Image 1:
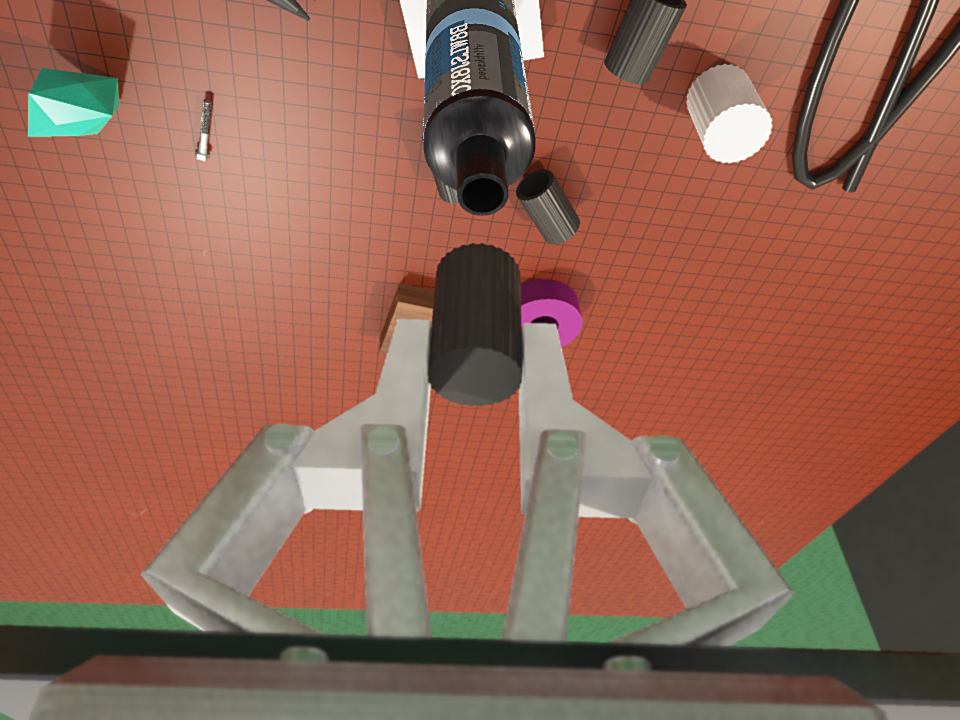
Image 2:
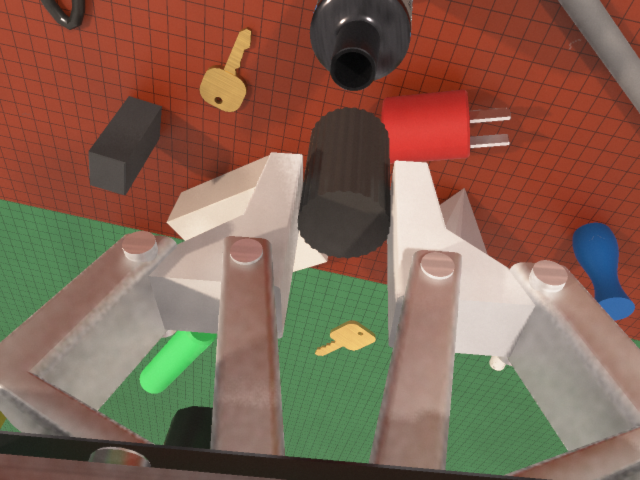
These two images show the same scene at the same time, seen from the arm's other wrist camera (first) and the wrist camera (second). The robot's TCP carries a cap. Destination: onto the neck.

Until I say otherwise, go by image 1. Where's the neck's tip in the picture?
(482, 195)

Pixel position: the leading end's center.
(478, 275)

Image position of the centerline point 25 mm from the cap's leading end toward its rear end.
(475, 376)

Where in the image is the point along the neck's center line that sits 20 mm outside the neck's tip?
(486, 257)

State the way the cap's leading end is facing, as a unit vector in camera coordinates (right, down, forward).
[0.02, -0.77, 0.64]

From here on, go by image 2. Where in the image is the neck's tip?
(352, 70)

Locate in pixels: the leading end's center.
(349, 141)

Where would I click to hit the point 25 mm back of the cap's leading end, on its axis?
(343, 224)

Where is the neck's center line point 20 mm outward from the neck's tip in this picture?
(343, 115)

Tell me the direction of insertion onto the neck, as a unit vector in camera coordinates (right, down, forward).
[0.14, -0.71, 0.69]

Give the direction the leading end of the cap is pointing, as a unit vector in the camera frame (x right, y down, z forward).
[0.08, -0.71, 0.70]

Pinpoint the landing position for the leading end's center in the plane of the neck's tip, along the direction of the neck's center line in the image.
(360, 77)

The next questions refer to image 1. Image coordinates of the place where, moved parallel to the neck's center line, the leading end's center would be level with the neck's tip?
(473, 190)

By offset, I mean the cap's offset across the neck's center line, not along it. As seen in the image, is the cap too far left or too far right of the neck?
Too far left

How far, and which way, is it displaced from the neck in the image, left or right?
1.9 mm left

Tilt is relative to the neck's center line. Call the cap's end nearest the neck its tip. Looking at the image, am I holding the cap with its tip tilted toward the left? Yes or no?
No

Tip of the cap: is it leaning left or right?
Right.

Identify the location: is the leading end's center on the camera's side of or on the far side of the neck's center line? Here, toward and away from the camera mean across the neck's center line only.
camera's side

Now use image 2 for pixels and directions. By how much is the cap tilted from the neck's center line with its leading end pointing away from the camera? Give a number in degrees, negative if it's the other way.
0

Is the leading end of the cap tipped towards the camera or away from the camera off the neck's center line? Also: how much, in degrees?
0 degrees

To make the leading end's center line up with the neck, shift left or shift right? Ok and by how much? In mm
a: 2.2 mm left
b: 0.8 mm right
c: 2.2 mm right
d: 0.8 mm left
a

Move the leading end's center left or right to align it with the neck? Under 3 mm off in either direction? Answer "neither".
neither
